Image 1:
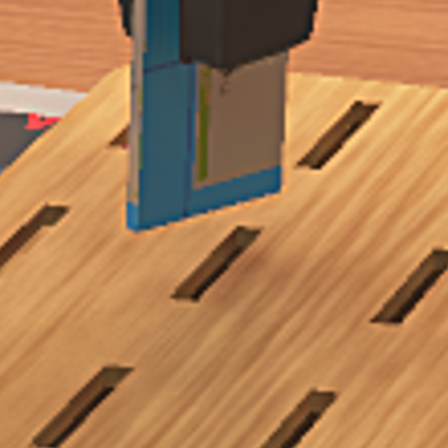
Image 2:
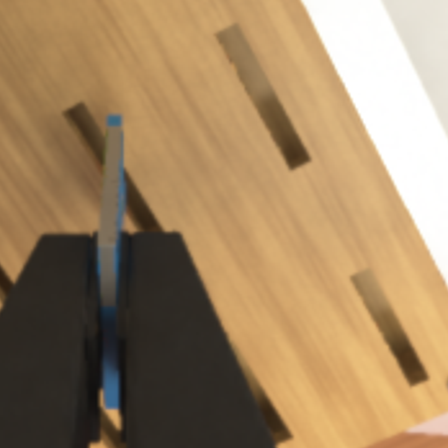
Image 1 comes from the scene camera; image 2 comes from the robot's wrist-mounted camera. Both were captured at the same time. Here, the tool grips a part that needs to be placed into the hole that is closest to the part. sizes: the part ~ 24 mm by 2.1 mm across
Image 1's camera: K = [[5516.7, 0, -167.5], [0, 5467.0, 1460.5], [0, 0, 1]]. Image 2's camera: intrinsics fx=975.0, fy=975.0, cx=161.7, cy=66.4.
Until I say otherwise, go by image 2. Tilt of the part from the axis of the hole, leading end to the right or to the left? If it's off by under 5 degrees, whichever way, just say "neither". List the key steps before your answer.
Leading end at [117, 186]
30 mm back along its center line: [110, 320]
If it were straight, that would be at [112, 311]
The difference has a component of 1.7 px to the left
At about 8.5 px/mm, that's 1.7 / 8.5 = 0.2 mm
Its tail end leans asin(0.2 / 30) = 0° that way
Answer: neither
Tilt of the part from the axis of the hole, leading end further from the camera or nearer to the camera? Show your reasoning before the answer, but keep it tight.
Leading end at [117, 186]
30 mm back along its center line: [110, 320]
If it were straight, that would be at [112, 311]
The difference has a component of 9.6 px further from the camera
At about 7.07 px/mm, that's 9.6 / 7.07 = 1.4 mm
Its tail end leans asin(1.4 / 30) = 3° that way, so its leading end points nearer to the camera
Answer: nearer
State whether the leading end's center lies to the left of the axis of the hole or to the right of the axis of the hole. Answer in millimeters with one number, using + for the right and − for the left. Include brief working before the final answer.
Leading end at [117, 186], hole at [114, 173]
Gap along the axis ≈ 7.1 mm
Pushed straight in, it lands at [118, 164]
Its miss has a component of 3.4 px to the right
Scale that way ≈ 6.54 px/mm
Offset = 3.4 / 6.54 = 0.5 mm
Answer: 0.5
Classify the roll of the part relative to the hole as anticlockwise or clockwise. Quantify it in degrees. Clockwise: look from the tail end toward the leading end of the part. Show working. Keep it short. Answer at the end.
Across its leading end, its midline runs from [110, 186] to [124, 186]
Matched to the hole, that would run from [110, 189] to [123, 183]
So it's rolled about 28° clockwise
Answer: clockwise, 28 degrees
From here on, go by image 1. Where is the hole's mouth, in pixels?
[216, 263]
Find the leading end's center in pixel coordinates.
[204, 210]
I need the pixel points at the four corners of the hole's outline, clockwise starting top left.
[236, 225], [265, 229], [196, 302], [167, 298]
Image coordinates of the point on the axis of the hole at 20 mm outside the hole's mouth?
[217, 107]
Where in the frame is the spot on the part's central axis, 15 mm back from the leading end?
[209, 92]
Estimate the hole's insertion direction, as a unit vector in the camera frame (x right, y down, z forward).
[0.04, 0.83, 0.55]
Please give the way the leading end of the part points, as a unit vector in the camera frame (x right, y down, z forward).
[0.00, 0.85, 0.53]
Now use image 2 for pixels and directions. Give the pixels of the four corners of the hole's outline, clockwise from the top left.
[61, 112], [82, 101], [164, 231], [143, 241]
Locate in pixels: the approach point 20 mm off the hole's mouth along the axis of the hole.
[111, 244]
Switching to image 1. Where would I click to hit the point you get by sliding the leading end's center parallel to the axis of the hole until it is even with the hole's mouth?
[204, 265]
